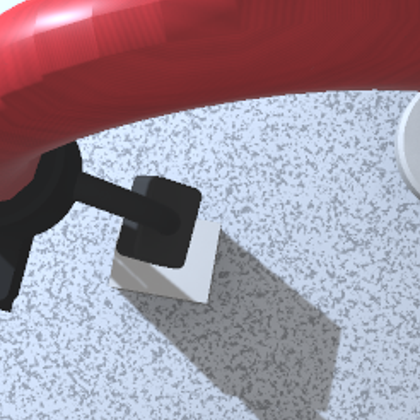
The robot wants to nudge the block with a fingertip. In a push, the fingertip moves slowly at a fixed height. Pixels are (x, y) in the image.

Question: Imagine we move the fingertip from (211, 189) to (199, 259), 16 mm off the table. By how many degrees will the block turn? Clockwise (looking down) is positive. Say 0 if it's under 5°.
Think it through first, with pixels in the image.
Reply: In the image, it goes mostly down.
The center of mass is at (166, 257).
The push's line passes right of the center of mass.
Pushing down, right of the center of mass, turns it clockwise.
Answer: 34
